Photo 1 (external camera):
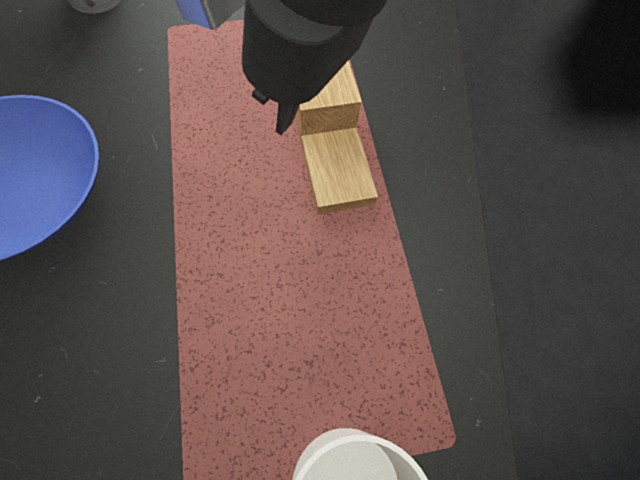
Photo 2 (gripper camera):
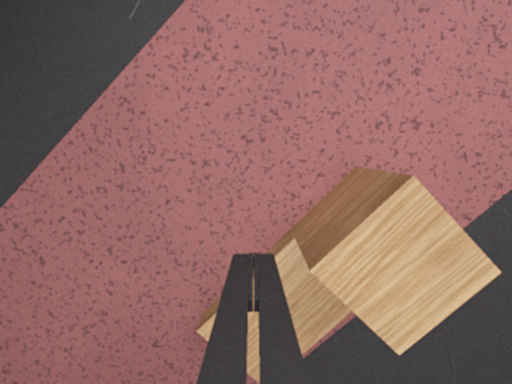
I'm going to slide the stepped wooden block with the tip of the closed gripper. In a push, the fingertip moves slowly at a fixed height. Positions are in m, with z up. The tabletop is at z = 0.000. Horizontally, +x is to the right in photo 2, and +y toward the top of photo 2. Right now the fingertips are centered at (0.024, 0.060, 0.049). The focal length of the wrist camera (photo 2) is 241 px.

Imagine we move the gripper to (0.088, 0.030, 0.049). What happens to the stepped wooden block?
It slides along with almost no turn.
